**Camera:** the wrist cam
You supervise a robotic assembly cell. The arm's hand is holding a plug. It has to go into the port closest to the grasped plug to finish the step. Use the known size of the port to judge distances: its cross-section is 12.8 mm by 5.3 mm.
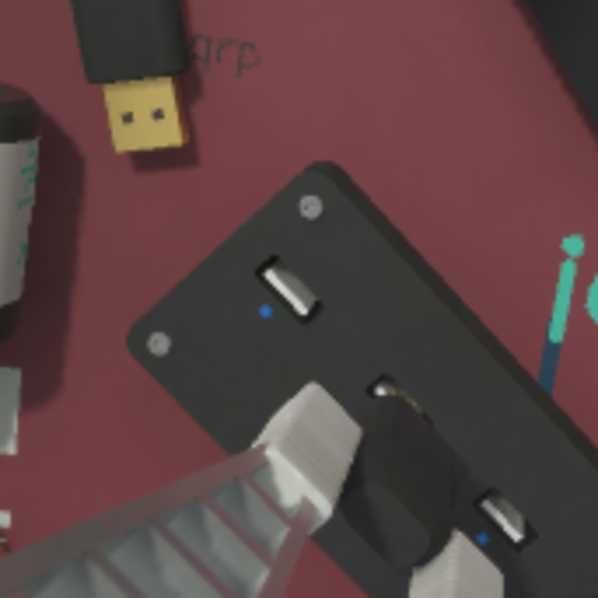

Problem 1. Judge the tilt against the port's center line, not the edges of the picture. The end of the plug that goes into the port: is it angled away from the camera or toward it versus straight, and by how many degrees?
Away from the camera, 5°

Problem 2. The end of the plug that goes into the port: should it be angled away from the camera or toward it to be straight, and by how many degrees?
Toward the camera, 5°

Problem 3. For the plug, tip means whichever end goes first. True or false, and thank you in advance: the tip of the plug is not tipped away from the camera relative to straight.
False

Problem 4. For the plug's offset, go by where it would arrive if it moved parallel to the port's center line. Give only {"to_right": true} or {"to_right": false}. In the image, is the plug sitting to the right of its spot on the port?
{"to_right": true}

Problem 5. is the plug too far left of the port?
no

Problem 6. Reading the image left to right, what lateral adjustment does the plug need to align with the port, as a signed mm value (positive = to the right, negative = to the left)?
-2.7 mm

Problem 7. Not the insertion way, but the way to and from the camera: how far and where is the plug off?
3.1 mm too close to the camera

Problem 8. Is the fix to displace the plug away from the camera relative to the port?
Yes
